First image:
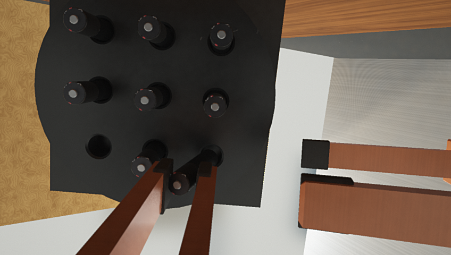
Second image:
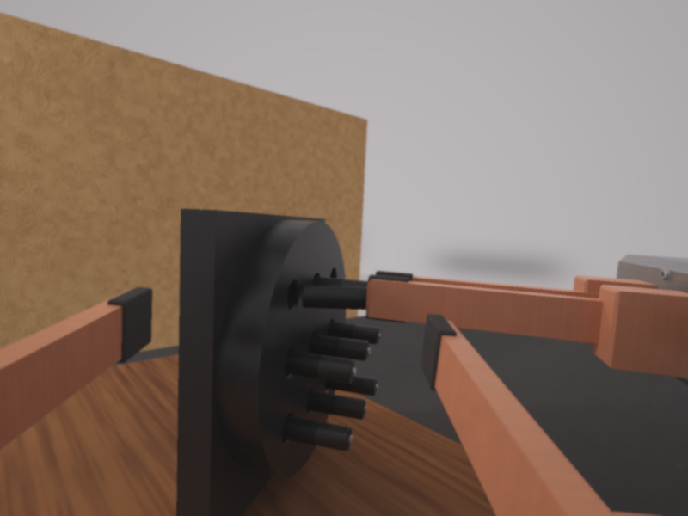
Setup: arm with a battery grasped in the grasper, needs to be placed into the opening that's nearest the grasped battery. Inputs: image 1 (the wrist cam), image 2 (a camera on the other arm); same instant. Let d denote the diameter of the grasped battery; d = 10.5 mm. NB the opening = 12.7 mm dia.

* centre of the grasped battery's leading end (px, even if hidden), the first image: x=209, y=158
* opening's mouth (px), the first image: x=210, y=156
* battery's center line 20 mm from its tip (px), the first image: x=197, y=168
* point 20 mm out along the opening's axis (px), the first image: x=209, y=166
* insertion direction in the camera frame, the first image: [-0.02, -0.17, 0.98]
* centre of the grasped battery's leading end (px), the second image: x=303, y=296
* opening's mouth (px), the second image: x=293, y=295
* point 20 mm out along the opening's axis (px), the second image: x=334, y=299
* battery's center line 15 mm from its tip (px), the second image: x=335, y=297
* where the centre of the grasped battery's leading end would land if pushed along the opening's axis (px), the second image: x=294, y=295
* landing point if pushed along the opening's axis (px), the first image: x=209, y=156
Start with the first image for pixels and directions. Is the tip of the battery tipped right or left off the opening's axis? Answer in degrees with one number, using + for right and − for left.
+15
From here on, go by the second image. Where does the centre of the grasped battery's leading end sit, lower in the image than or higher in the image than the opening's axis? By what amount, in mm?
0.2 mm higher
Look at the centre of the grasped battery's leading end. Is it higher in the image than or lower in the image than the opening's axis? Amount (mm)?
0.2 mm higher
